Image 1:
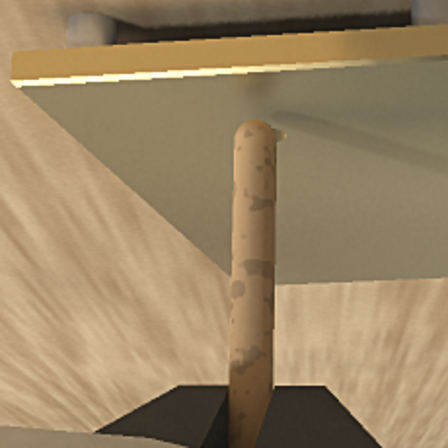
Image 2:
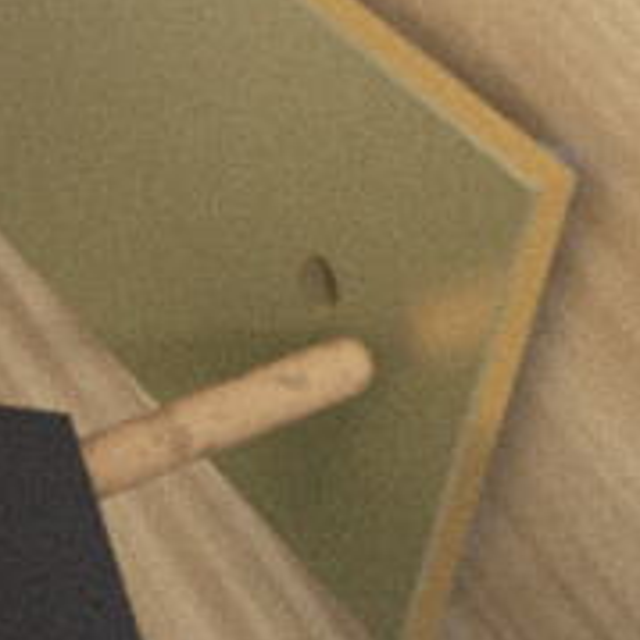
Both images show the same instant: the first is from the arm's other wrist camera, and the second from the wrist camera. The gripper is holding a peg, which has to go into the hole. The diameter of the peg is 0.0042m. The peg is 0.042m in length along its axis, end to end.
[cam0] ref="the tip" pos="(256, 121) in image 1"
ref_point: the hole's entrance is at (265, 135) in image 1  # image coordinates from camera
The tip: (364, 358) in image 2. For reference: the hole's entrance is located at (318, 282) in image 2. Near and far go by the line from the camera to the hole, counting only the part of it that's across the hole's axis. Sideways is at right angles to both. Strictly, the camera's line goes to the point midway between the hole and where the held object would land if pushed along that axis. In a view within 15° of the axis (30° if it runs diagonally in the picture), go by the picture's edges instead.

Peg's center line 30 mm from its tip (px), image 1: (250, 418)
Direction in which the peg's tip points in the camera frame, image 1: [-0.02, -0.98, 0.22]
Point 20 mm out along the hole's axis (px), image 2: (93, 366)
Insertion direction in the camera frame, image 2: [0.85, -0.22, 0.48]
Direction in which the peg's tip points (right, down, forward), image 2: [0.85, -0.22, 0.48]
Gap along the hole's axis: 1.4 mm
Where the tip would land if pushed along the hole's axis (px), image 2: (379, 352)
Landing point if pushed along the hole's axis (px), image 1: (256, 108)
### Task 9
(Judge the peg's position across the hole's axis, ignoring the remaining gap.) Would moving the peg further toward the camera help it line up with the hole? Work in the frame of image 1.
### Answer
No
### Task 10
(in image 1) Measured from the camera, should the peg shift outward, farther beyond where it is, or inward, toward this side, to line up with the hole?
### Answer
Outward
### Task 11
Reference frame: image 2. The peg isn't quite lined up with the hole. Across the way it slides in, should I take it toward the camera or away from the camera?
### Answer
away
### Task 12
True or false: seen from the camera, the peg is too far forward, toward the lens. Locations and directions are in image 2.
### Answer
True
